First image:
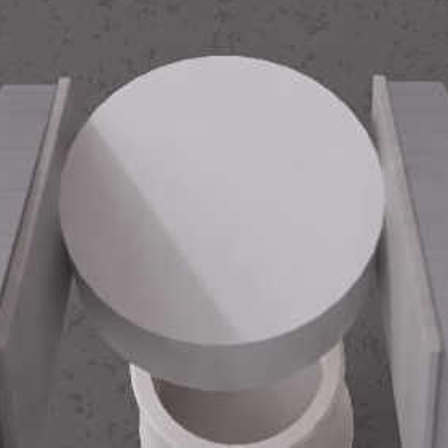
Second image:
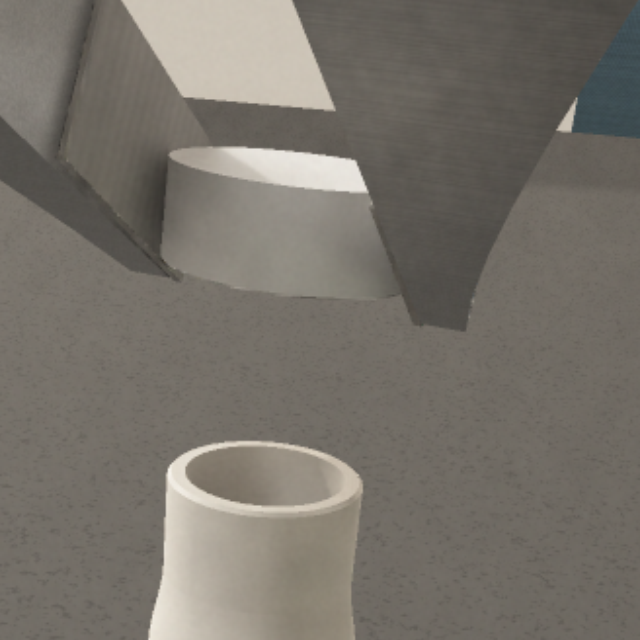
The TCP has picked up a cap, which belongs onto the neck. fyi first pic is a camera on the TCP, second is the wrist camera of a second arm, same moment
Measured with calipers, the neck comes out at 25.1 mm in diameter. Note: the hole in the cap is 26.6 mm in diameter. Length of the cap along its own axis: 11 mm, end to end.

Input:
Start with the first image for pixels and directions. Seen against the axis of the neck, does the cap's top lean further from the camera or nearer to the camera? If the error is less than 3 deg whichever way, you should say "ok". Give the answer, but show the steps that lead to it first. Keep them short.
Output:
Leading end at [224, 244]
10 mm back along its center line: [222, 196]
If it were straight, that would be at [217, 199]
The difference has a component of 2.5 px further from the camera
At about 9.55 px/mm, that's 2.5 / 9.55 = 0.3 mm
Its top leans asin(0.3 / 10) = 2° that way, so its leading end points nearer to the camera
So: ok
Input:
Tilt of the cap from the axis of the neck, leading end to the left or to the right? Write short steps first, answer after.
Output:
Leading end at [224, 244]
10 mm back along its center line: [222, 196]
If it were straight, that would be at [217, 199]
The difference has a component of 4.6 px to the right
At about 10.61 px/mm, that's 4.6 / 10.61 = 0.4 mm
Its top leans asin(0.4 / 10) = 2° that way, so its leading end points to the left
So: left
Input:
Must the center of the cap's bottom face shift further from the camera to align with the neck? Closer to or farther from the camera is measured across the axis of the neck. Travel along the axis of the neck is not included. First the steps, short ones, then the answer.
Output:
The first image: leading end at [224, 244], neck at [236, 355]
The second image: leading end at [287, 268], neck at [265, 474]
Let g be the gap along the axis, d the offset away from the first image's camera, and s the offset to the right in the first image
s ≈ 0.3 mm
In the first image it looks 10.9 mm out along the axis: 0.34 g + 0.94 d = 10.9
In the second image it looks 24.5 mm out along the axis: 0.93 g + 0.36 d - 0.05 s = 24.5
Solving: g = 25.4 mm, d = 2.4 mm
So: no
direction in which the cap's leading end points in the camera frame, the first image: [0.01, 0.60, 0.80]
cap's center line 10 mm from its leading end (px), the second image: [298, 181]
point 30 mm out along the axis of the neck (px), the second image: [284, 233]
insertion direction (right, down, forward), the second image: [-0.05, 0.88, 0.48]
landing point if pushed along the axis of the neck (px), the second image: [270, 468]
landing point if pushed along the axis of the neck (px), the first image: [236, 336]
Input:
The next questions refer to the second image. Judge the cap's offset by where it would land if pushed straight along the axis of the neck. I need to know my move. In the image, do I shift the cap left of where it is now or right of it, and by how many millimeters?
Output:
Left of it, 0.6 mm
